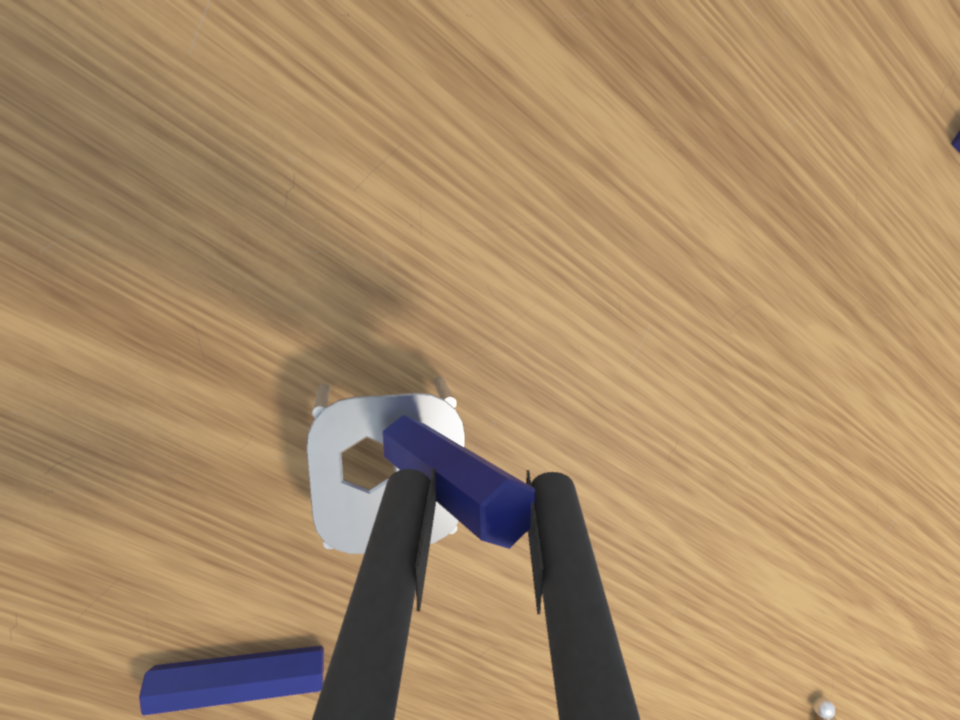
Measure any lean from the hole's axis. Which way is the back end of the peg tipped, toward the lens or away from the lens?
Toward the lens
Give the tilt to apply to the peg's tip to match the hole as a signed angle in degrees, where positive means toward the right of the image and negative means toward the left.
+17°
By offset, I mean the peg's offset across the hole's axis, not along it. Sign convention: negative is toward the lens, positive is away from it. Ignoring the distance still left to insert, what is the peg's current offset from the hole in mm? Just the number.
-10.3
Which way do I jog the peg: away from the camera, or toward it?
away
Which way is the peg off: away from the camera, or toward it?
toward
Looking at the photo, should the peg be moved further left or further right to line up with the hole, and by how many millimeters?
Further left, 14.1 mm
